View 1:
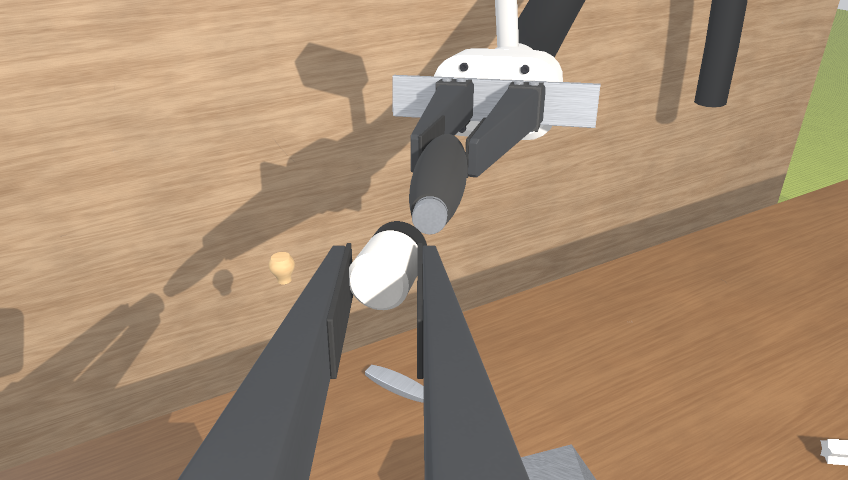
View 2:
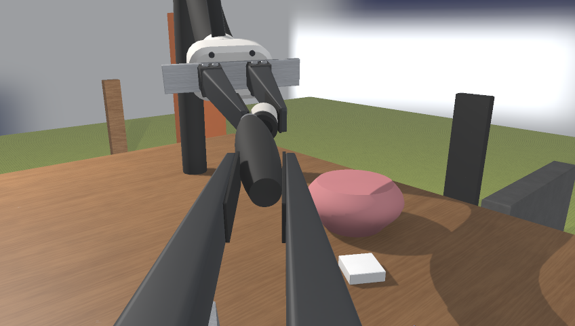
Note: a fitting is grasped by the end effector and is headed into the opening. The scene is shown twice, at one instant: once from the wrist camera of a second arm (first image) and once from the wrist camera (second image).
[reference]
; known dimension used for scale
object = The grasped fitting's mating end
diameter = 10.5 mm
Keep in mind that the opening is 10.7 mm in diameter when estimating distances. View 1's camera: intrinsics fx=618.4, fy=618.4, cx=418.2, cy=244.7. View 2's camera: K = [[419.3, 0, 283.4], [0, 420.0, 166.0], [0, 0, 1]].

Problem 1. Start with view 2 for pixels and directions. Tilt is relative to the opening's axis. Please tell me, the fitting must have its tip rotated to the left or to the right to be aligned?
To the right.

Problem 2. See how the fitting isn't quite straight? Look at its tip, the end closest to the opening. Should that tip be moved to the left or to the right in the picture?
Right

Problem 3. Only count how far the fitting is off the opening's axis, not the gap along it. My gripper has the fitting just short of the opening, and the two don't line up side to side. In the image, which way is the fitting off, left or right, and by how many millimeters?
Left, 7.6 mm

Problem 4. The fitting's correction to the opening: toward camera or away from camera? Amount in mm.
Away from camera, 5.8 mm.
